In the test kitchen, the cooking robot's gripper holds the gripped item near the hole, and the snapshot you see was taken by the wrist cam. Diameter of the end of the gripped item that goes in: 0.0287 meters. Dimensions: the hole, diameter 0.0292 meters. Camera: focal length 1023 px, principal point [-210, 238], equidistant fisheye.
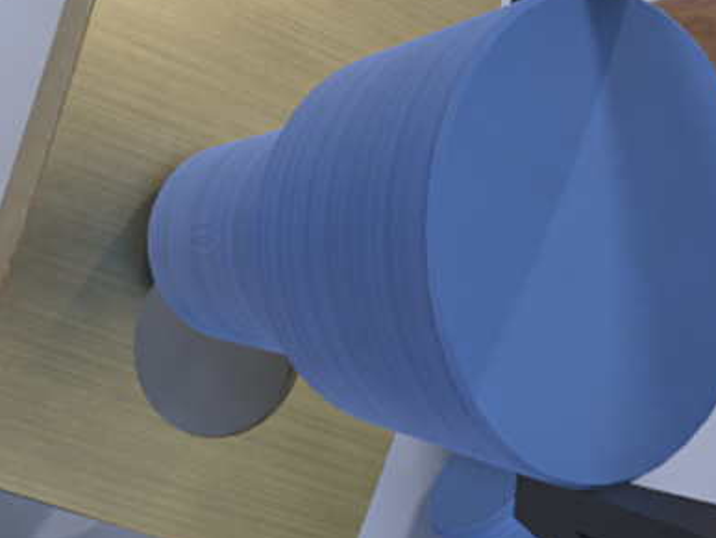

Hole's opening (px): [222, 343]
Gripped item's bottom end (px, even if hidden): [235, 242]
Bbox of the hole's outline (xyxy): [133, 247, 304, 437]
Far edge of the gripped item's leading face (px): [311, 251]
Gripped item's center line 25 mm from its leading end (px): [309, 241]
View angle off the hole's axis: 24°
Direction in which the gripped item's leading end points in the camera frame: [0.04, 0.01, 1.00]
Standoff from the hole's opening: 4.6 mm
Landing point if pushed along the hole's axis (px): [223, 242]
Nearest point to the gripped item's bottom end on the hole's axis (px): [234, 346]
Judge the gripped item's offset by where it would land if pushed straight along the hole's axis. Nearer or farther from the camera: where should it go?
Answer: farther
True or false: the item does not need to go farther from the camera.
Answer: False
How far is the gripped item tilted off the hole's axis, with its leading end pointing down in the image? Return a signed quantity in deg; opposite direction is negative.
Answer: 0
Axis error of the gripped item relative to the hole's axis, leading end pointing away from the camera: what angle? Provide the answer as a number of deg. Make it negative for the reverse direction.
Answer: +2
